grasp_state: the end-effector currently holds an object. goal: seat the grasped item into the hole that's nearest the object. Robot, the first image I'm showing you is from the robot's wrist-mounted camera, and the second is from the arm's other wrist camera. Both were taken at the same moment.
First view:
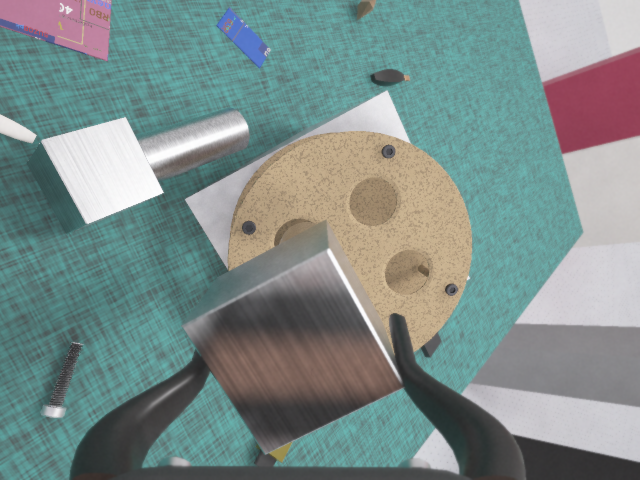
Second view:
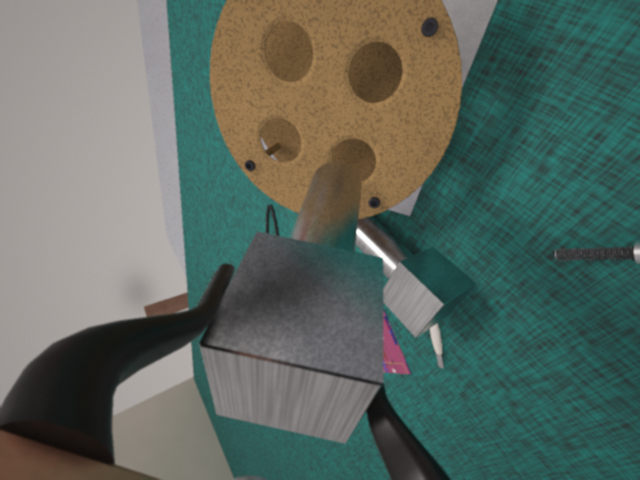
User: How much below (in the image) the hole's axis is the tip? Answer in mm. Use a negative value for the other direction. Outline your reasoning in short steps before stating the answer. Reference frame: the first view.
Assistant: Tip at (307, 249), hole at (299, 243)
Gap along the axis ≈ 27.2 mm
Pushed straight in, it lands at (299, 236)
Its miss has a component of 7.0 px toward the top of the picture
Scale that way ≈ 1.97 px/mm
Offset = 7.0 / 1.97 = 3.6 mm
=> -3.6
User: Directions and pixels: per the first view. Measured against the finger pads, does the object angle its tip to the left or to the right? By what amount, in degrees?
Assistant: 0°
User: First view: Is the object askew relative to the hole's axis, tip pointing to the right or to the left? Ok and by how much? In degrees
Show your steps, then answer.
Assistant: Tip at (307, 249)
50 mm back along its center line: (303, 285)
If it were straight, that would be at (329, 285)
The difference has a component of 25.5 px to the left
At about 3.01 px/mm, that's 25.5 / 3.01 = 8.5 mm
Its back end leans asin(8.5 / 50) = 10° that way, so its tip points to the right
=> Right, 10°
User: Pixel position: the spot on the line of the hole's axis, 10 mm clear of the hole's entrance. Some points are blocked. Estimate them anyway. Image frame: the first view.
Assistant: (301, 248)
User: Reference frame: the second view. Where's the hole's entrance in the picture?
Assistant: (353, 162)
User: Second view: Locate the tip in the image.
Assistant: (336, 185)
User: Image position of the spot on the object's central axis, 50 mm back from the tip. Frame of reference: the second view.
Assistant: (319, 256)
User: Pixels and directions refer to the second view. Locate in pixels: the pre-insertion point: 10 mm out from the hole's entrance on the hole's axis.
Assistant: (349, 168)
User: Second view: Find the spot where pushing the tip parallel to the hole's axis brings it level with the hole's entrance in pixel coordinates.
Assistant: (348, 166)
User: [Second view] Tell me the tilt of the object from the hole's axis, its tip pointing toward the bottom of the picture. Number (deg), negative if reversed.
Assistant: -6
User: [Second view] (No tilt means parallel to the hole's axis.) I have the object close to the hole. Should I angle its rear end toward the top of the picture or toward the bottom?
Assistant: Top
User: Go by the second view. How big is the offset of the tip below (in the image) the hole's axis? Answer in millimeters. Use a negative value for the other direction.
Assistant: 2.8
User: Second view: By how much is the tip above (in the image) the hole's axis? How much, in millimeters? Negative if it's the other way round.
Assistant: -2.8
